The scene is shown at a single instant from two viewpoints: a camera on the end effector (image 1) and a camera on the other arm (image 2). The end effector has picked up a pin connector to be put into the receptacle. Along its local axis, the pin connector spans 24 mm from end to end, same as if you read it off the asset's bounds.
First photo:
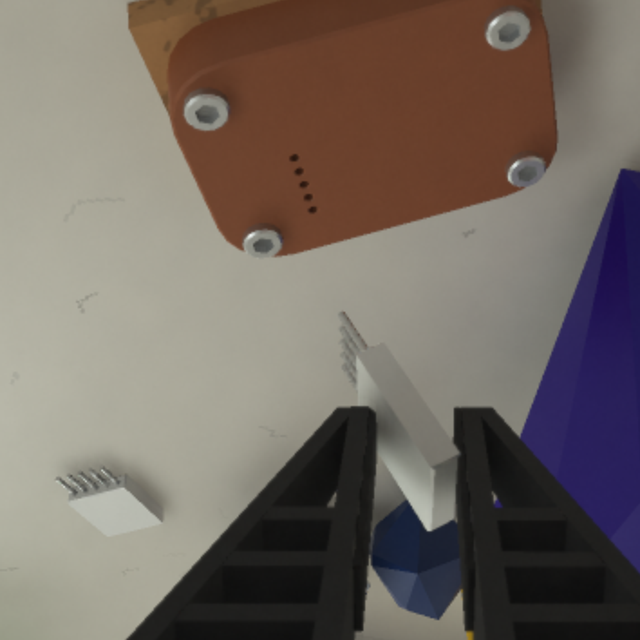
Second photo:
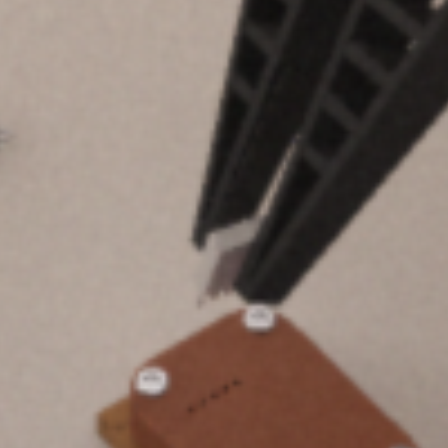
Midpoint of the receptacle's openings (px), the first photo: (304, 185)
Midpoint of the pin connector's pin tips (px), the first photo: (342, 341)
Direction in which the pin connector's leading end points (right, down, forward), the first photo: [-0.50, -0.66, 0.56]
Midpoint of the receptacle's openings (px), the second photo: (214, 396)
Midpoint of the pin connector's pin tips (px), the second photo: (227, 293)
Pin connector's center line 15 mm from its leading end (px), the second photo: (243, 254)
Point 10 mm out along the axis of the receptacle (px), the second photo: (217, 361)
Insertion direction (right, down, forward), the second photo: [-0.12, 0.55, 0.82]
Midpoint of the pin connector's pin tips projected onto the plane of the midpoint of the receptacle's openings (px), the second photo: (218, 399)
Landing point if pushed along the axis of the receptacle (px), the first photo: (311, 183)
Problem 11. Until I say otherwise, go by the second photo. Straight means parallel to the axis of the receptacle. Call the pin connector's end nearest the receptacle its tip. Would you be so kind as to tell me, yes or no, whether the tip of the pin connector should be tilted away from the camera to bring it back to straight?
No
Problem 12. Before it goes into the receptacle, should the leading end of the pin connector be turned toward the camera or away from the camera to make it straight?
toward
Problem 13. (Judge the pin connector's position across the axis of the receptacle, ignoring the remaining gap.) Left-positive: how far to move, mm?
0.7 mm
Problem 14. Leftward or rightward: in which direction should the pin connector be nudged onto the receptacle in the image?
Leftward
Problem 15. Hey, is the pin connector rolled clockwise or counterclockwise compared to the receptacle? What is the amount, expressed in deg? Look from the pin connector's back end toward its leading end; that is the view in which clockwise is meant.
11 degrees clockwise
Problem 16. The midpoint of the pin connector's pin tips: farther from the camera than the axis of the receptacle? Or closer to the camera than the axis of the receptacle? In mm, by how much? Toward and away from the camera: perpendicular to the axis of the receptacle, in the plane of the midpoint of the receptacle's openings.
0.7 mm closer
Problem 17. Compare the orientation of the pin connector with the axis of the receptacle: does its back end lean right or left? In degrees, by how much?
8 degrees right
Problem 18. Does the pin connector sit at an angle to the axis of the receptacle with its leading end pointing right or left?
Left
